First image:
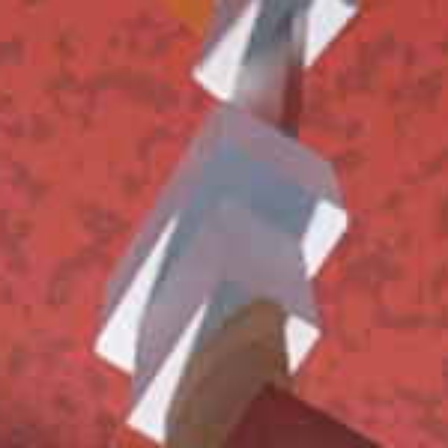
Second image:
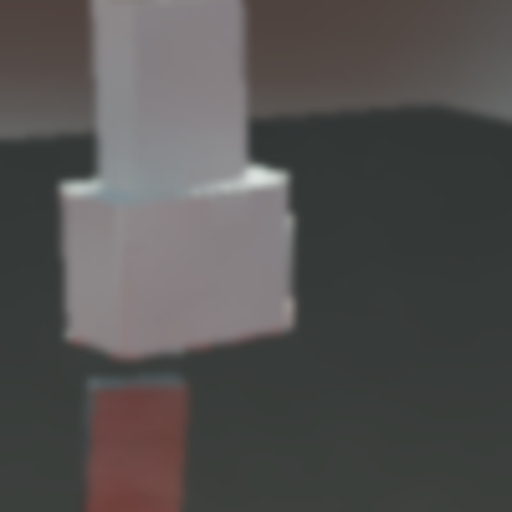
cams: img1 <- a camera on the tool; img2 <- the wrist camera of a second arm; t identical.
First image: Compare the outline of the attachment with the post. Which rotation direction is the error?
Counterclockwise
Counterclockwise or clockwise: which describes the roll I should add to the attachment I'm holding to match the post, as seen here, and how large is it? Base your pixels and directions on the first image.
Clockwise, 8°.
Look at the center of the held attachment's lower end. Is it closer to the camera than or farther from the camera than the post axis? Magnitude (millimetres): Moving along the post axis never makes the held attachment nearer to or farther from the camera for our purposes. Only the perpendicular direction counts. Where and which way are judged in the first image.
farther, 3.6 mm
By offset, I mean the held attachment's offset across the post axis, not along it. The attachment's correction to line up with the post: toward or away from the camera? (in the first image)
Toward
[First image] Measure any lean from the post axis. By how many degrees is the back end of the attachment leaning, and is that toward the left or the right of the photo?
4°, toward the right.
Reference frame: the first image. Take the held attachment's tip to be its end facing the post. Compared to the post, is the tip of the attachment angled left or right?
Left.
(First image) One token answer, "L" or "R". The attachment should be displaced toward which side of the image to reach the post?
R
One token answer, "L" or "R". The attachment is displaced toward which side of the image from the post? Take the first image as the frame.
L
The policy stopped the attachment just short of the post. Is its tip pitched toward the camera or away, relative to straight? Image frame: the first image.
Its tip is pitched away from the camera.
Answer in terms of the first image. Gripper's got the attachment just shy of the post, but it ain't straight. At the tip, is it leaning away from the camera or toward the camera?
Away
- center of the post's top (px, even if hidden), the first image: (250, 174)
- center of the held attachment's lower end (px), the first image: (216, 229)
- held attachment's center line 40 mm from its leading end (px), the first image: (222, 418)
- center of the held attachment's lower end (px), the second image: (179, 333)
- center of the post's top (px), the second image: (137, 379)
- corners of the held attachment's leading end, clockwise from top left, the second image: (65, 337), (230, 308), (294, 329), (125, 360)
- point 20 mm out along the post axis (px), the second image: (150, 176)
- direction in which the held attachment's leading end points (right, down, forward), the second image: [0.07, 0.98, 0.20]
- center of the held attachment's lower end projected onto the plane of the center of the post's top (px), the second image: (176, 377)
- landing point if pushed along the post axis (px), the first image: (219, 211)
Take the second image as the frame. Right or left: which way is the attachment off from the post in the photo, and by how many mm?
Right, 3.7 mm
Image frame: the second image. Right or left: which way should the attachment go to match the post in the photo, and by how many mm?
Left, 3.7 mm
